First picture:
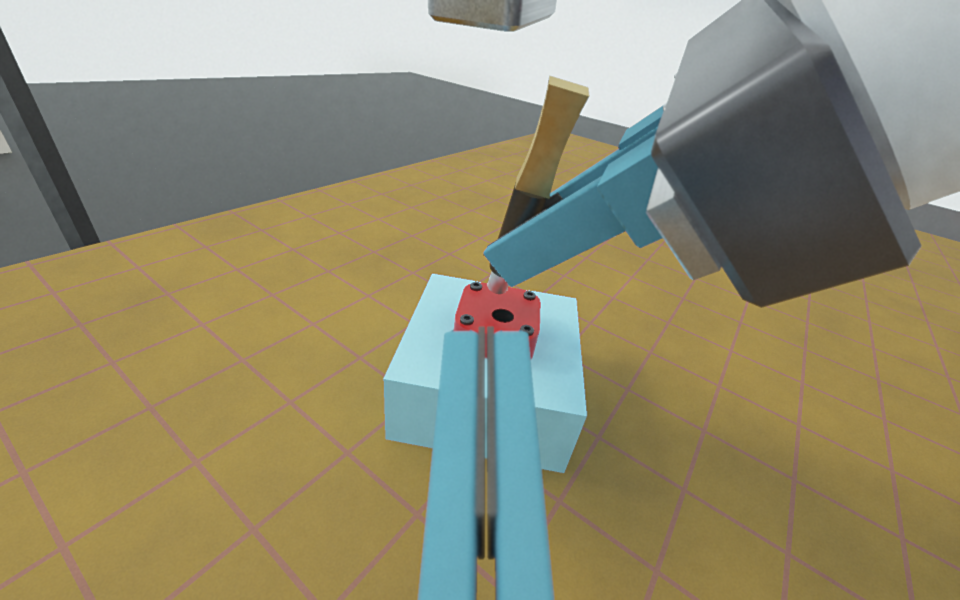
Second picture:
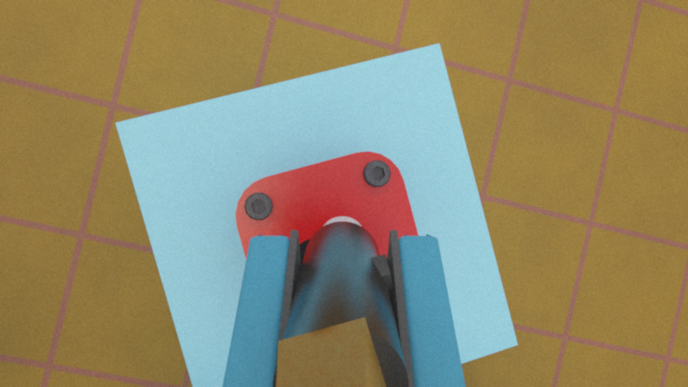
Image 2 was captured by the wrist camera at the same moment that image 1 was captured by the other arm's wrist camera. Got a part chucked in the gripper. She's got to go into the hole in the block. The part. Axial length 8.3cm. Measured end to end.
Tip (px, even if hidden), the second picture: (342, 238)
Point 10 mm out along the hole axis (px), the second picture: (318, 269)
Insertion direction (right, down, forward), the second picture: [-0.13, -0.01, 0.99]
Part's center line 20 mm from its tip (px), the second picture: (342, 275)
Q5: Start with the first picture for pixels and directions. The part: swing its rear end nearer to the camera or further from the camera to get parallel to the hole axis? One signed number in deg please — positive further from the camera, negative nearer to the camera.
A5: 10
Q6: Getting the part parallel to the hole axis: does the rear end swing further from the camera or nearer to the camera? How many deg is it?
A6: 10° further
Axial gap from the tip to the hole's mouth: 10 mm
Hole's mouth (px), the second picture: (315, 261)
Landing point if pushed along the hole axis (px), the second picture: (336, 233)
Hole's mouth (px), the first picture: (502, 315)
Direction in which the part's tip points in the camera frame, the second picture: [0.00, -0.19, 0.98]
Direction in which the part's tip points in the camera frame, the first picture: [-0.23, 0.68, 0.70]
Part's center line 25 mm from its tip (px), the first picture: (513, 242)
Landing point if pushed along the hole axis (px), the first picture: (494, 305)
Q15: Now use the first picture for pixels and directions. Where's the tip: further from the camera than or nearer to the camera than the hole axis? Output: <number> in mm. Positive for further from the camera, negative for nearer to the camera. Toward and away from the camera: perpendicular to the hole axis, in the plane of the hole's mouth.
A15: 6
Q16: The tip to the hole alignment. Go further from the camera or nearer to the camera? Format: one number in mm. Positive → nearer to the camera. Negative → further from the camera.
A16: 6
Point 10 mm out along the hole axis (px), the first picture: (506, 296)
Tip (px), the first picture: (497, 287)
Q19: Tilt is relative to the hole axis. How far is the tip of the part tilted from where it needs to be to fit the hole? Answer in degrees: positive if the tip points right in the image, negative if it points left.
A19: -8°
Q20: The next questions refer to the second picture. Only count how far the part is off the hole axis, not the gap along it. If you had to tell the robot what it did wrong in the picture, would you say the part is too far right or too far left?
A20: I'd say it's too far right.
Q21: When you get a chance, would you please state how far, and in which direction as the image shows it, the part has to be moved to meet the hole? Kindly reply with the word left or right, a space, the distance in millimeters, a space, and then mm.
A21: left 5 mm
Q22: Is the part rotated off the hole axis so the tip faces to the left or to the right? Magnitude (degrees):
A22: 7° right
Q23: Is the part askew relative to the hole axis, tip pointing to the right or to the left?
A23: Right
